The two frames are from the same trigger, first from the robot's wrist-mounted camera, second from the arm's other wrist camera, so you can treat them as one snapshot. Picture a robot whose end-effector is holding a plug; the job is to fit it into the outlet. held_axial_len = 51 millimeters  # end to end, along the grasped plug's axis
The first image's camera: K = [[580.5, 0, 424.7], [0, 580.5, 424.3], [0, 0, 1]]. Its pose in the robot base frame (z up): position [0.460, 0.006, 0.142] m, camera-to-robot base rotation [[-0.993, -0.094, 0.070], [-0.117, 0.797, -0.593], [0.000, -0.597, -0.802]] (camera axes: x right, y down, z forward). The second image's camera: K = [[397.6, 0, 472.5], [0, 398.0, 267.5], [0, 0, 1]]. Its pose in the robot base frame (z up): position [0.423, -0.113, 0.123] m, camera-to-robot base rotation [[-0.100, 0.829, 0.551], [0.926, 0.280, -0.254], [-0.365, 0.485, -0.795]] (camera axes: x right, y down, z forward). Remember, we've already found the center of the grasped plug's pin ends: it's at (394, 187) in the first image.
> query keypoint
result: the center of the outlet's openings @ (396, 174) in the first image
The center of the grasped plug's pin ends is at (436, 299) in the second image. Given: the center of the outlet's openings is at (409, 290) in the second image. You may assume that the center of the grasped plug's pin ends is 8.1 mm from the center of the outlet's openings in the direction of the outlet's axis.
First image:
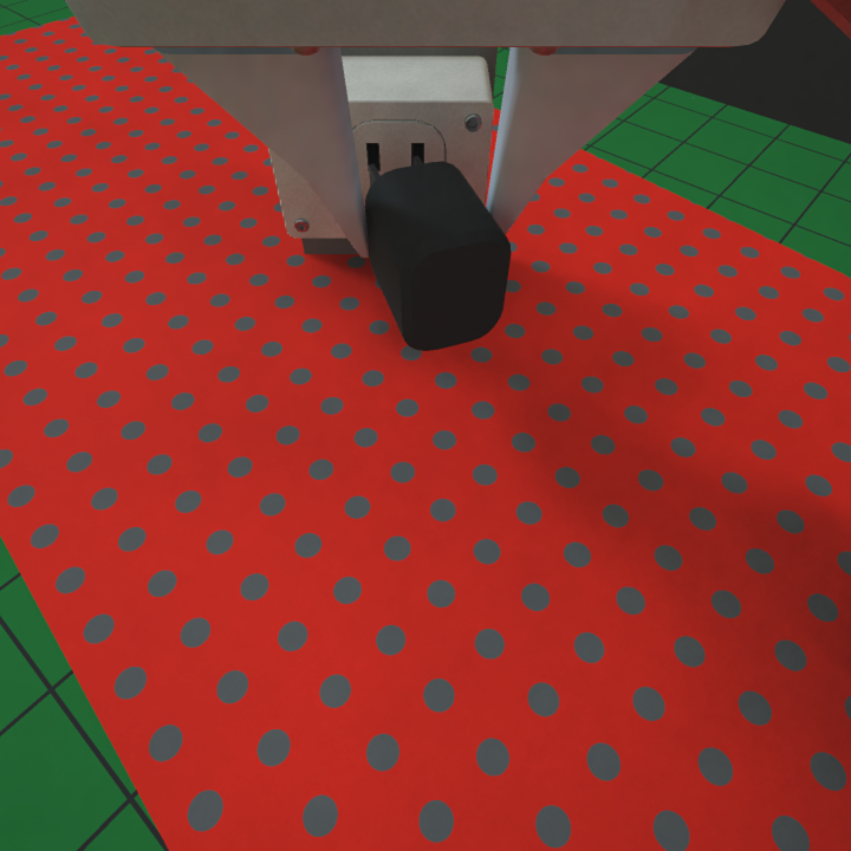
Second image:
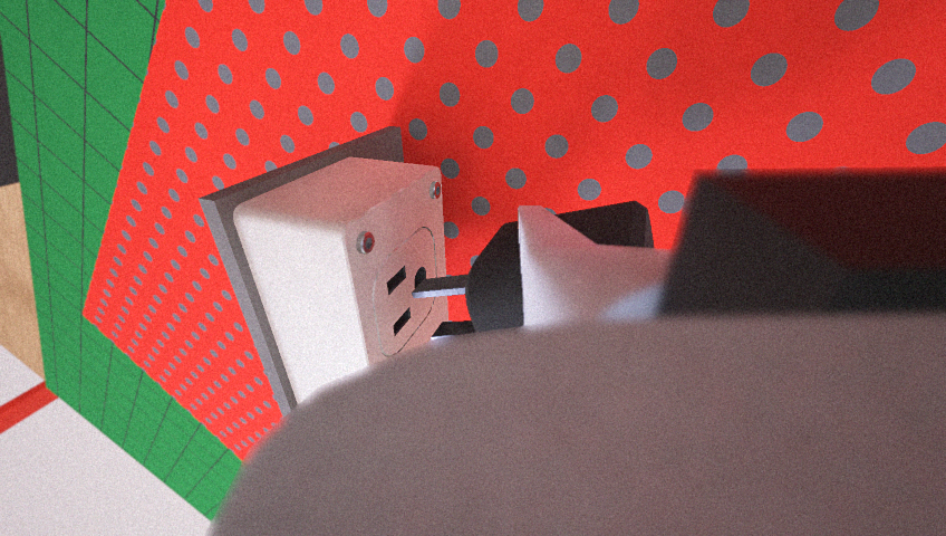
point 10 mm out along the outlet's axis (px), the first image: (395, 193)
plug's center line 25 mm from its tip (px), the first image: (422, 237)
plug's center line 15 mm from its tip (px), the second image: (489, 294)
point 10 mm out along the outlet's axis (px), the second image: (444, 298)
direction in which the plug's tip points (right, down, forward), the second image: [-0.88, 0.11, 0.47]
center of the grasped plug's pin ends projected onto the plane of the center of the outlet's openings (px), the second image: (408, 292)
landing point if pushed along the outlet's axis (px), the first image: (395, 172)
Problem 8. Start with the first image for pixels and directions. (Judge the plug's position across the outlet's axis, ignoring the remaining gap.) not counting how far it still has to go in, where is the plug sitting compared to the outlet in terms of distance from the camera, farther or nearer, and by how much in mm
nearer, 0.7 mm
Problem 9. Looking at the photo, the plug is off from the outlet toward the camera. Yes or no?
Yes
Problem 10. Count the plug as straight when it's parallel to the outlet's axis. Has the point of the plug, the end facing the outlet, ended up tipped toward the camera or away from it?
Away from it
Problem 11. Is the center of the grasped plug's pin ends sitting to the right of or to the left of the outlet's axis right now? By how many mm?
0.3 mm left
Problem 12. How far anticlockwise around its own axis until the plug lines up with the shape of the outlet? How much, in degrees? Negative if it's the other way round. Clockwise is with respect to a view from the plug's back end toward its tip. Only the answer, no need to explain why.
0
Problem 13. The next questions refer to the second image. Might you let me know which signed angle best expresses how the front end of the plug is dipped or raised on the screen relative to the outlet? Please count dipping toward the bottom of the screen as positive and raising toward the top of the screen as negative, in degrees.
+15°
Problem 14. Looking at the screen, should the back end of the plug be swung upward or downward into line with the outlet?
downward
